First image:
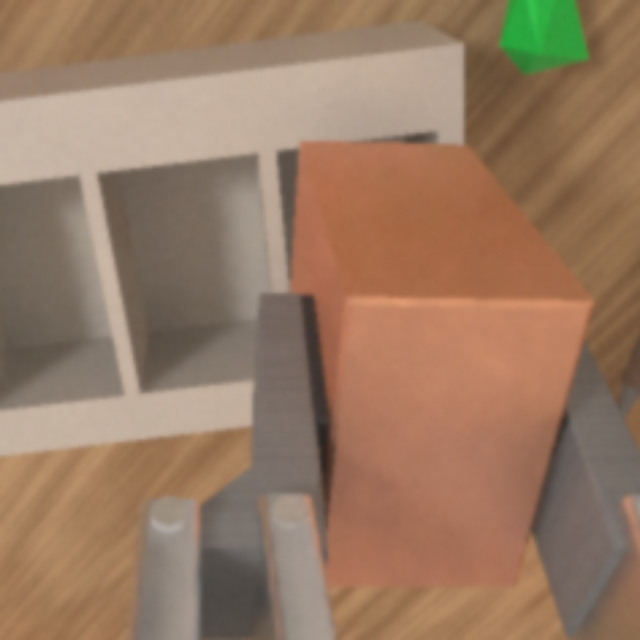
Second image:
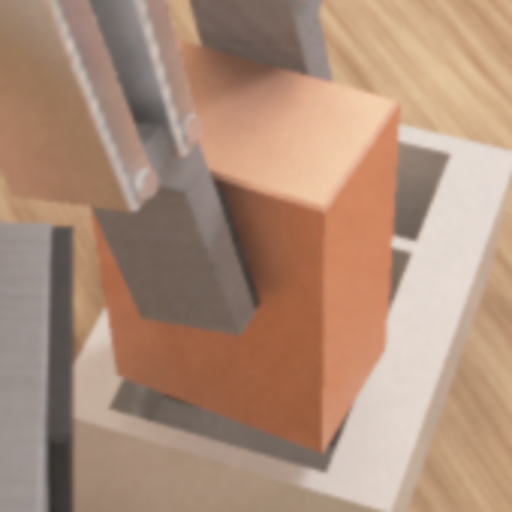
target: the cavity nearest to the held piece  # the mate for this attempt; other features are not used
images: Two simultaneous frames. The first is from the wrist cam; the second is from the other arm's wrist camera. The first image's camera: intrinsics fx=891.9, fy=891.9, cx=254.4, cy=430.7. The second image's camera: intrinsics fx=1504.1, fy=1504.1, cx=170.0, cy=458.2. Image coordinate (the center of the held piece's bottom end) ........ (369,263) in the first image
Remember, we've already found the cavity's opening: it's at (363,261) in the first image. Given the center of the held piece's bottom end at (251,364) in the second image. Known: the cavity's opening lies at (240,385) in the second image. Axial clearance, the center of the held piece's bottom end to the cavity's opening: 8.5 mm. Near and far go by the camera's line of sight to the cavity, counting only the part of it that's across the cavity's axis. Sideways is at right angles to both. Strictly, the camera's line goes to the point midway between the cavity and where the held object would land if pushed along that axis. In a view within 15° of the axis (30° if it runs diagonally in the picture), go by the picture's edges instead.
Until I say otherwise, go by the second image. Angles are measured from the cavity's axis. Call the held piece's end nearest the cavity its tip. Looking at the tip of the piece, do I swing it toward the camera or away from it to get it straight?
Away
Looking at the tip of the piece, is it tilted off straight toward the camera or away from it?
Toward
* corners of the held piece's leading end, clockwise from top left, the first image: (303,143), (461,147), (425,366), (288,365)
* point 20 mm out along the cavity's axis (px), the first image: (378,295)
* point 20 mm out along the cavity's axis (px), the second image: (242,328)
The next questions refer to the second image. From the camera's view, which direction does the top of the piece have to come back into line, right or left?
Right
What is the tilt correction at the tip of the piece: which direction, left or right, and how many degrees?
Left, 3°
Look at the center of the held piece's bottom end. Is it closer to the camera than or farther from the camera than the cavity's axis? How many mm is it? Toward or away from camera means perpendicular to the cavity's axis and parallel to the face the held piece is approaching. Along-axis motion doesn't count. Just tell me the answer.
closer, 1 mm
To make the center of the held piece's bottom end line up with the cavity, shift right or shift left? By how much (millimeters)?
left, 2 mm
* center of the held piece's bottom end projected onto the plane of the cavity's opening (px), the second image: (250,388)
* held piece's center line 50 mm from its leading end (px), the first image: (414,388)
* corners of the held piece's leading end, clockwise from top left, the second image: (188,285), (381,353), (320,452), (121,376)
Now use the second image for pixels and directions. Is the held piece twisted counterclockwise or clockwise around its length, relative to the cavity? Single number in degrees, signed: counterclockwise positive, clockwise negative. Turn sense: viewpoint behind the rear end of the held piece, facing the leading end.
-8
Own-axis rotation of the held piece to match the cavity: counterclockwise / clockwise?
counterclockwise
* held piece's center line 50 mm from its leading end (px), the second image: (243,196)
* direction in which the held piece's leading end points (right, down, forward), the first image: [-0.04, -0.56, 0.83]
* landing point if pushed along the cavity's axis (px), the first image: (362,250)
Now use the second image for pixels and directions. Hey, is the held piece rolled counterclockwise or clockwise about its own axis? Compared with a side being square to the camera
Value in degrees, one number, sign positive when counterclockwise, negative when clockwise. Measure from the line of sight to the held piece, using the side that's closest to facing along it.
-29
